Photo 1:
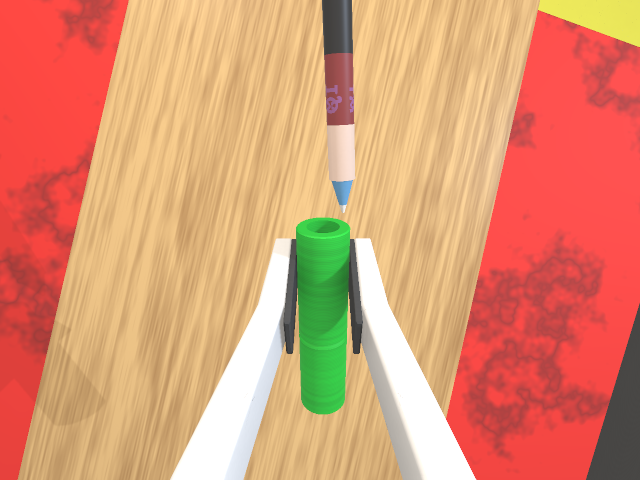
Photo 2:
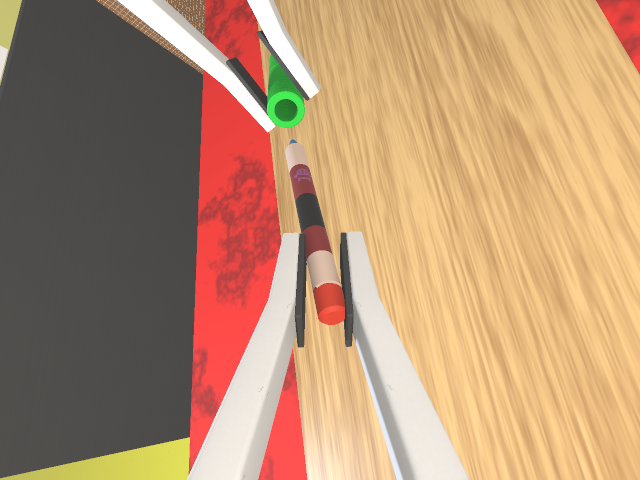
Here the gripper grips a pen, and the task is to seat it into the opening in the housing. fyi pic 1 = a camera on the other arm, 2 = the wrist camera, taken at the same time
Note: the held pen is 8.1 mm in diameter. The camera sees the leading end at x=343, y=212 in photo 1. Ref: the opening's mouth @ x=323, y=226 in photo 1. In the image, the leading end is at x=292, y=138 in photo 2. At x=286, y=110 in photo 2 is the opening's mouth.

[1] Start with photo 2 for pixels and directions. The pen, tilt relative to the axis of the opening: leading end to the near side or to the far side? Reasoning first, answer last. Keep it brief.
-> Leading end at x=292, y=138
50 mm back along its center line: x=308, y=210
If it were straight, that would be at x=296, y=207
The difference has a component of 4.2 px to the far side
At about 2.35 px/mm, that's 4.2 / 2.35 = 1.8 mm
Its tail end leans asin(1.8 / 50) = 2° that way, so its leading end points to the near side
Answer: near side
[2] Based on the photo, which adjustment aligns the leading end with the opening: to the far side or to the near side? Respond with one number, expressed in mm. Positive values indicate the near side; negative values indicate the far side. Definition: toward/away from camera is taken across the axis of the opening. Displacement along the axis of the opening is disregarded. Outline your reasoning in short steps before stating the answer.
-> Photo 2: leading end at x=292, y=138, opening at x=286, y=110
Photo 1: leading end at x=343, y=212, opening at x=323, y=226
Let g be the gap along the axis, d the offset away from photo 2's camera, and s the offset to the right in photo 2
s ≈ 1.9 mm
In photo 2 it looks 11.8 mm out along the axis: 0.39 g + 0.92 d - 0.01 s = 11.8
In photo 1 it looks 4.4 mm out along the axis: 0.93 g + 0.3 d + 0.23 s = 4.4
Solving: g = 0.1 mm, d = 12.8 mm
Answer: +12.8
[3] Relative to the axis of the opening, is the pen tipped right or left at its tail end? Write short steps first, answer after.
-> Leading end at x=292, y=138
50 mm back along its center line: x=308, y=210
If it were straight, that would be at x=296, y=207
The difference has a component of 12.4 px right
At about 2.93 px/mm, that's 12.4 / 2.93 = 4.2 mm
Its tail end leans asin(4.2 / 50) = 5° that way, so its leading end points left
Answer: right
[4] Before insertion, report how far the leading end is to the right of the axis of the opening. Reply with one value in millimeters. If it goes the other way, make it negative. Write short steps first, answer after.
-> Leading end at x=292, y=138, opening at x=286, y=110
Gap along the axis ≈ 0.2 mm
Pushed straight in, it lands at x=291, y=138
Its miss has a component of 4.4 px right
Scale that way ≈ 2.35 px/mm
Offset = 4.4 / 2.35 = 1.9 mm
Answer: +1.9
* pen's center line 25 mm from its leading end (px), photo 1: x=340, y=130
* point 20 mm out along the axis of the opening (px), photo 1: x=323, y=157
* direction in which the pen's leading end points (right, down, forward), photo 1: [0.05, 0.95, 0.32]
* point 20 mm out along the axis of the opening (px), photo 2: x=286, y=132
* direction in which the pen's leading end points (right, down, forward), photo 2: [-0.17, -0.67, 0.72]
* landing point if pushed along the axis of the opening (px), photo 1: x=343, y=213
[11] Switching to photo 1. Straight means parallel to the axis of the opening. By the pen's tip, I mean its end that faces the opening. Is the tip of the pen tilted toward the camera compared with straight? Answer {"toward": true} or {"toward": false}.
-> {"toward": true}
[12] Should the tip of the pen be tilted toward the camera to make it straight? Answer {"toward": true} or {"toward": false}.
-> {"toward": false}
